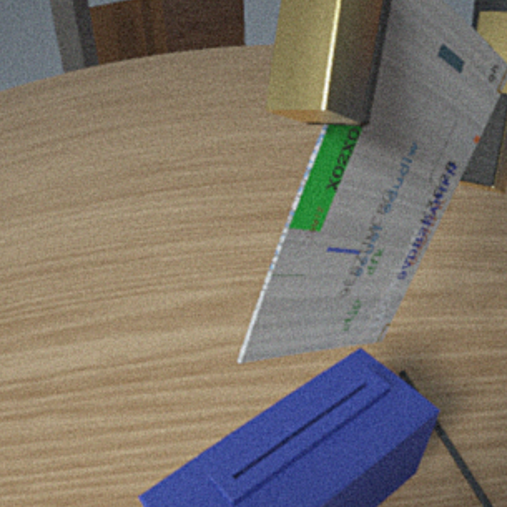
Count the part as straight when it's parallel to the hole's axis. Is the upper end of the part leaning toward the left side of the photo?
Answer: No
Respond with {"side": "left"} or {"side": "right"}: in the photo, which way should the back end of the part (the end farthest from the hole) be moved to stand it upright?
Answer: {"side": "left"}
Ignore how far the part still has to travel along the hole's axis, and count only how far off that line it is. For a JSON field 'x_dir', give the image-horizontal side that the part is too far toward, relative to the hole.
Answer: right
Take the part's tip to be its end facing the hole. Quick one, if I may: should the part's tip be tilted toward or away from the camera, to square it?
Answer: Away
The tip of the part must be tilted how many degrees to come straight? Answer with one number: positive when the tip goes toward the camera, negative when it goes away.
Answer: -19°
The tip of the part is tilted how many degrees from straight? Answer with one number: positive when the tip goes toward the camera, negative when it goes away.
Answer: +19°
